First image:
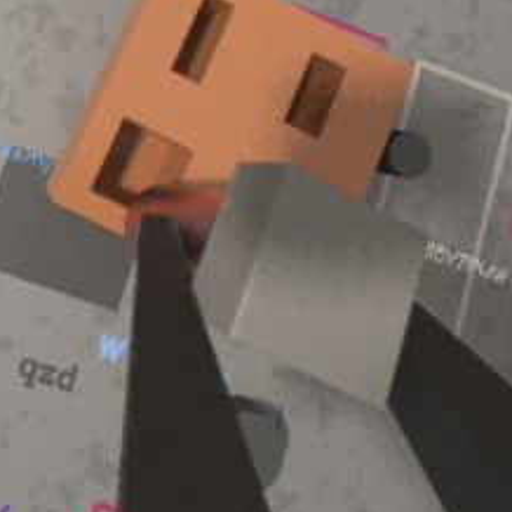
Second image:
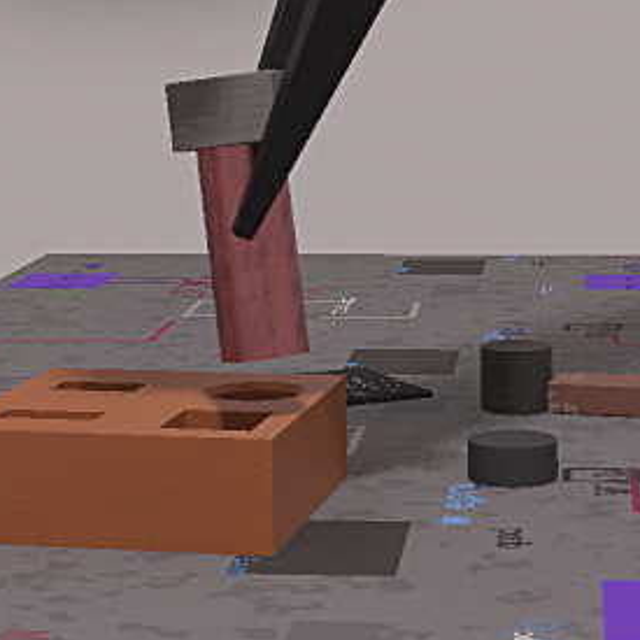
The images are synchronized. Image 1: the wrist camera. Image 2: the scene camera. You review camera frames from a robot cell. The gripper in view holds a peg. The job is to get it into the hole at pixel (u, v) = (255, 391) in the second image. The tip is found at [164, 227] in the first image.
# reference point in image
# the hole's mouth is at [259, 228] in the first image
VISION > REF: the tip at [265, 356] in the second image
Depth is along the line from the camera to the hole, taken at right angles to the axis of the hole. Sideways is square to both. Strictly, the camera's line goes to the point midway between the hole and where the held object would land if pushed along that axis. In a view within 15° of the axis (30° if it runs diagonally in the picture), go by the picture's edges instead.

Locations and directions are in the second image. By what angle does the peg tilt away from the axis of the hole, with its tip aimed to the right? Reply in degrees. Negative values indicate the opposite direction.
+6.2

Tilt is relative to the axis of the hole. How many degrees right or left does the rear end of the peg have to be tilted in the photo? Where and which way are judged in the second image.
6.2° right.

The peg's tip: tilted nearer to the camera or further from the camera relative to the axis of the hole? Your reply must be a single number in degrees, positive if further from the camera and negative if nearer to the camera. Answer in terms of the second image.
-5.2

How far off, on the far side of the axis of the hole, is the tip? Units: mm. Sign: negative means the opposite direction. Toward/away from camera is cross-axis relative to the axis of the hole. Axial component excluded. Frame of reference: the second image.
-35.0

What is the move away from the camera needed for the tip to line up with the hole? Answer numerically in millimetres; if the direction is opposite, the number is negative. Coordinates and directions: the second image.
+35.0
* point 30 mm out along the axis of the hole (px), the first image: [309, 254]
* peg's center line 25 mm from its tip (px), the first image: [203, 240]
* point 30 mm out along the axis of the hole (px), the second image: [254, 284]
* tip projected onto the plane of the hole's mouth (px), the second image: [266, 415]
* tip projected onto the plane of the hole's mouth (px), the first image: [150, 216]
